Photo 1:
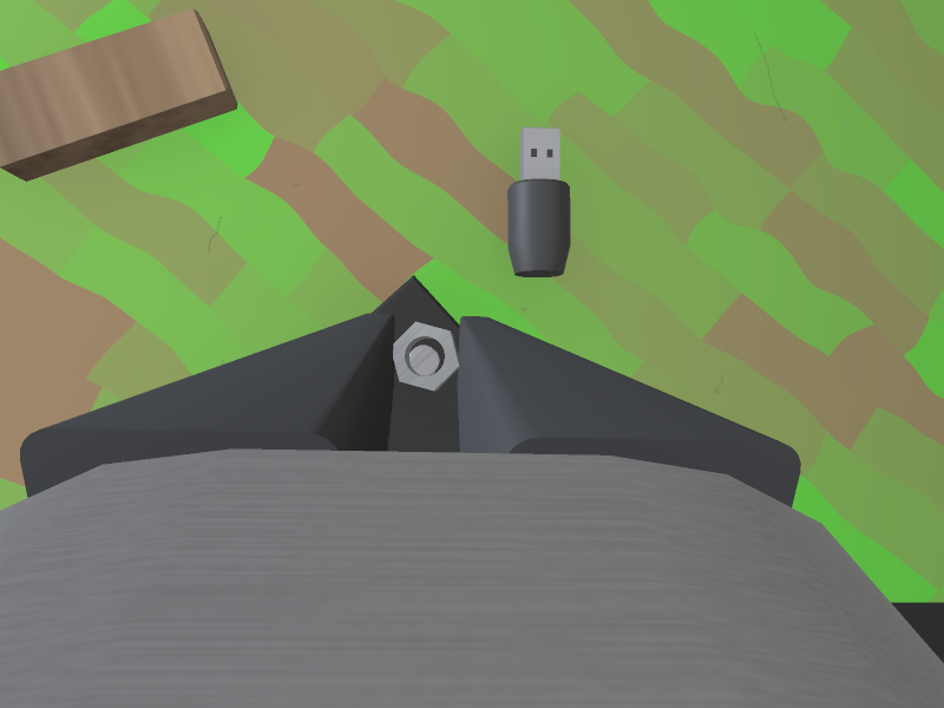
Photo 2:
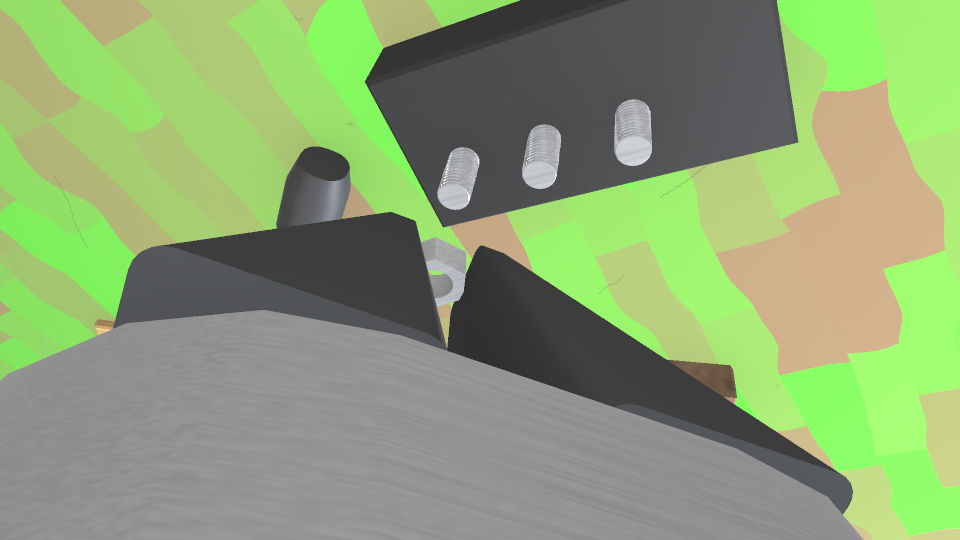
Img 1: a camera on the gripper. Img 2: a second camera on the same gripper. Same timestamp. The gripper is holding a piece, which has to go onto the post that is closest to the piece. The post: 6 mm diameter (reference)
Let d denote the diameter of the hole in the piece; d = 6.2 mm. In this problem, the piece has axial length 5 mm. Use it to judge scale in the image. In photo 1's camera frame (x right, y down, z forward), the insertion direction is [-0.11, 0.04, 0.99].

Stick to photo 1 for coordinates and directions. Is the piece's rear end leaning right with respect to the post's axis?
no
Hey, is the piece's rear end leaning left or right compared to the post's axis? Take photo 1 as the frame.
left
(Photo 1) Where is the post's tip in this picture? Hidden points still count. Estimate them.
(423, 360)
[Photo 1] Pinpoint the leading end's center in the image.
(428, 357)
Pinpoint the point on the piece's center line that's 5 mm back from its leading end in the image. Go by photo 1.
(424, 356)
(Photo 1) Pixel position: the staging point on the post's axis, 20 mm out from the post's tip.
(429, 357)
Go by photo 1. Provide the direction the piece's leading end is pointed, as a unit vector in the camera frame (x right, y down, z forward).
[0.05, 0.04, 1.00]
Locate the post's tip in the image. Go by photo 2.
(453, 197)
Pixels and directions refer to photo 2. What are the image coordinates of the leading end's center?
(434, 261)
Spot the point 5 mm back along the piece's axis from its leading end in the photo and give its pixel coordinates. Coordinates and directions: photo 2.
(432, 284)
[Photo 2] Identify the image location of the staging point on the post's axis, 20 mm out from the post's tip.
(431, 273)
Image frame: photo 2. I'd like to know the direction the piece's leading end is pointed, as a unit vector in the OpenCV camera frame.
[0.00, -0.71, 0.70]
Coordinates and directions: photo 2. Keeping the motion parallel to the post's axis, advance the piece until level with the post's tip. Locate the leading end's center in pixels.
(453, 197)
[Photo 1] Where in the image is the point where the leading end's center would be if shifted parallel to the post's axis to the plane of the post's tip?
(423, 360)
